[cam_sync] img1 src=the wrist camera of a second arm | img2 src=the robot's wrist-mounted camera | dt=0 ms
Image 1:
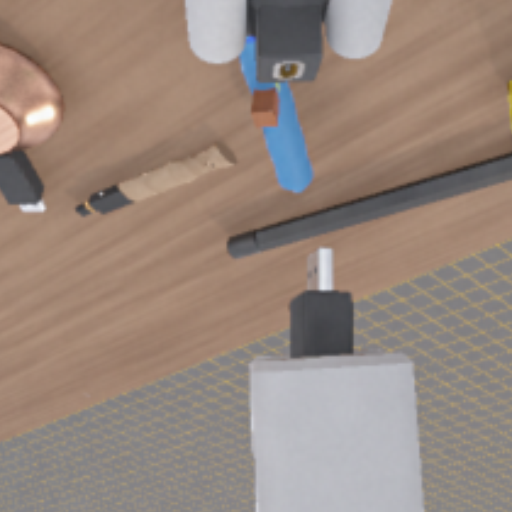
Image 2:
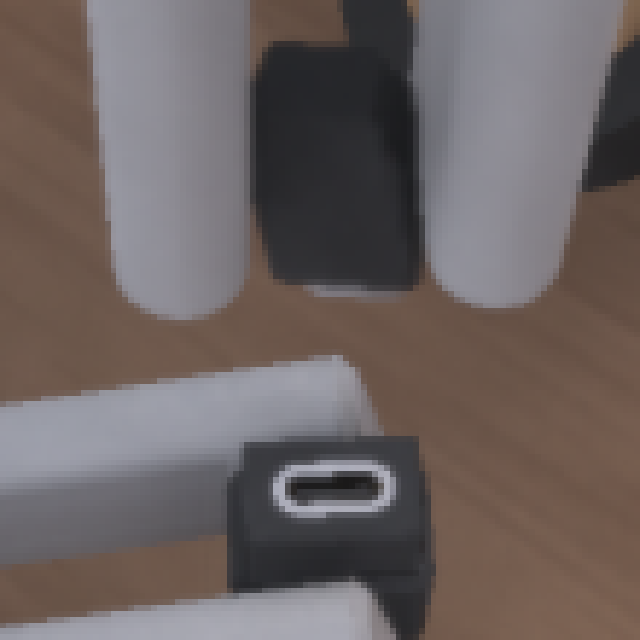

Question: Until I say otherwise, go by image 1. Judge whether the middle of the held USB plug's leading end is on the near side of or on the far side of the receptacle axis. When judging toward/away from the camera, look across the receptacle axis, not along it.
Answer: Far side

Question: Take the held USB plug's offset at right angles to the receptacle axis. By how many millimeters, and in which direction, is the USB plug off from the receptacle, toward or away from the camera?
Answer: 1 mm away from the camera

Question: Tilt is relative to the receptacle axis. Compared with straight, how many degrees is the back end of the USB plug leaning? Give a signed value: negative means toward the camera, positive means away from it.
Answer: -8°

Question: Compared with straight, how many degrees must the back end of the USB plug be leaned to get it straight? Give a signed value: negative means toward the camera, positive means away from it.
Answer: +8°

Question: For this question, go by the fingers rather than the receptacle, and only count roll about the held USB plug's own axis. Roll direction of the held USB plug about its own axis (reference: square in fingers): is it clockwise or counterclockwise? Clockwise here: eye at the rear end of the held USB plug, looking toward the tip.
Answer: Clockwise

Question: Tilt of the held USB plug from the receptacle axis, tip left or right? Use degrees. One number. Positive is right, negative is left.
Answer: 2

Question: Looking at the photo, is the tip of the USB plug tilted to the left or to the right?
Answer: To the right.

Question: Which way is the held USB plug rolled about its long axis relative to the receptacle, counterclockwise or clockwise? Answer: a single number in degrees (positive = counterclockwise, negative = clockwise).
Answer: -11

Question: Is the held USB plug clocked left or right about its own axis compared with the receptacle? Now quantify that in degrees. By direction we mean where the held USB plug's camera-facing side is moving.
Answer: 11 degrees right
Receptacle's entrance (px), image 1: (288, 70)
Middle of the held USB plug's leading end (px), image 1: (319, 252)
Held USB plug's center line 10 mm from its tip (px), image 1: (320, 314)
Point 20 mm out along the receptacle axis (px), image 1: (294, 193)
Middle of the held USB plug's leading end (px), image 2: (358, 284)
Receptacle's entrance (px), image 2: (333, 488)
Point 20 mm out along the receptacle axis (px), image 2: (343, 384)
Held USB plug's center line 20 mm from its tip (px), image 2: (333, 156)
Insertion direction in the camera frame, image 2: [-0.05, 0.33, 0.94]
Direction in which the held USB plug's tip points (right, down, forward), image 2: [0.08, 0.27, 0.96]
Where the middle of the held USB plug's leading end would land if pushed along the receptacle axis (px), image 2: (342, 450)
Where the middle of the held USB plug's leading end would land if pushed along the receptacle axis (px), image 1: (310, 71)
